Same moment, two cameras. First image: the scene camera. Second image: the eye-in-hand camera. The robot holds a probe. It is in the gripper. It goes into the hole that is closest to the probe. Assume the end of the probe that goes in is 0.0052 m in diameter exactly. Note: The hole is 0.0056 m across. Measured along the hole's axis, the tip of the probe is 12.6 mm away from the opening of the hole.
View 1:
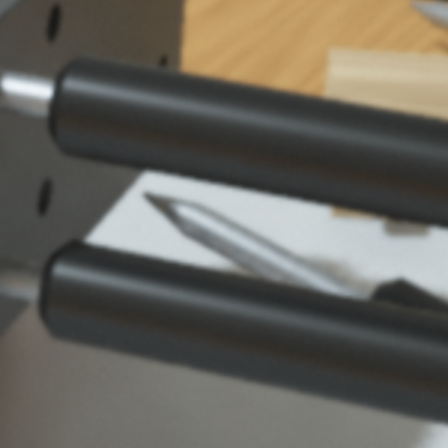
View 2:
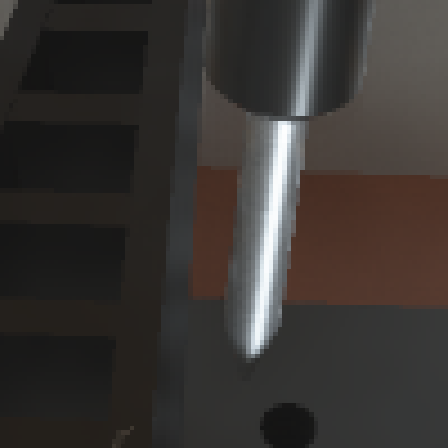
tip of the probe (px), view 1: (142, 193)
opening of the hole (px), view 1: (44, 197)
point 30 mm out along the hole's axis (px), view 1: (253, 239)
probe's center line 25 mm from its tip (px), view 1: (303, 279)
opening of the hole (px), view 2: (288, 427)
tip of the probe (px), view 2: (244, 378)
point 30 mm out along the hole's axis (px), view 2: (306, 274)
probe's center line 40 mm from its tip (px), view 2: (288, 33)
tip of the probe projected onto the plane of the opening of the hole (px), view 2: (240, 436)
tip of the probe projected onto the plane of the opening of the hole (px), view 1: (57, 176)

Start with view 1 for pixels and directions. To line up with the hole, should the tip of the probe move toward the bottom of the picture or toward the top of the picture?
down

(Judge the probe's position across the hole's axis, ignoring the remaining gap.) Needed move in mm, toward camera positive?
3.7 mm

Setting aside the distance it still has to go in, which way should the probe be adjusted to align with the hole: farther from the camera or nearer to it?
Nearer

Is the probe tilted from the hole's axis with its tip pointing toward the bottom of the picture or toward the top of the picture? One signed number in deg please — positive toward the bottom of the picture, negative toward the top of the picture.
-17

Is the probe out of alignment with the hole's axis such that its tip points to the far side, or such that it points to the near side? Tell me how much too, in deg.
near side, 5°
